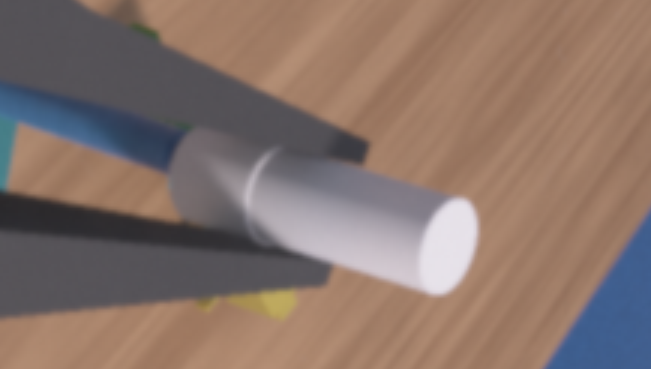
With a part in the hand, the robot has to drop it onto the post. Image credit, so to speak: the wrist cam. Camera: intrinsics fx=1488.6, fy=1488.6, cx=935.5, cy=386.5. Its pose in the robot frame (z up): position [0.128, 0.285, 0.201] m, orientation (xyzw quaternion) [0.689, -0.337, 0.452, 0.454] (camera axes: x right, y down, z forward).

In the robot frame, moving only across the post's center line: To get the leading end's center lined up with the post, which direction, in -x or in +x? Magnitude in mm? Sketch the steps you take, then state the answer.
Move down in the image ≈ -1.0 mm, along [-0.95, -0.30, 0.00]
Move away from the camera ≈ 1.6 mm, along [0.30, -0.95, 0.00]
x: -1.0 × -0.95 + 1.6 × 0.3 = 1.4 mm
Answer: +x, 1.4 mm
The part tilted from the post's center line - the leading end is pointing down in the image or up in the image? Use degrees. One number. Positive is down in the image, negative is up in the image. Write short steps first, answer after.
Leading end at x=205, y=171
30 mm back along its center line: x=426, y=240
If it were straight, that would be at x=424, y=248
The difference has a component of 8.7 px up in the image
At about 8.67 px/mm, that's 8.7 / 8.67 = 1.0 mm
Its tail end leans asin(1.0 / 30) = 2° that way, so its leading end points down in the image
Answer: 2
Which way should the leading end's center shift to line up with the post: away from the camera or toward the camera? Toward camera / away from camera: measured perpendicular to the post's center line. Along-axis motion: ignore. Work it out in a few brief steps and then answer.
Leading end at x=205, y=171, post at x=186, y=156
Gap along the axis ≈ 4.2 mm
Pushed straight on, it lands at x=175, y=161
Its miss has a component of 9.2 px toward the camera
Scale that way ≈ 5.82 px/mm
Offset = 9.2 / 5.82 = 1.6 mm
Answer: Away
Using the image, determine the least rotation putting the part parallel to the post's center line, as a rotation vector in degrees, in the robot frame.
[1, -2, 0]
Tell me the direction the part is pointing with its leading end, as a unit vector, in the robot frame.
[-0.03, -0.01, -1.00]
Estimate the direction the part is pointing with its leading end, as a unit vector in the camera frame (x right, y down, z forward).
[-0.94, -0.29, 0.18]
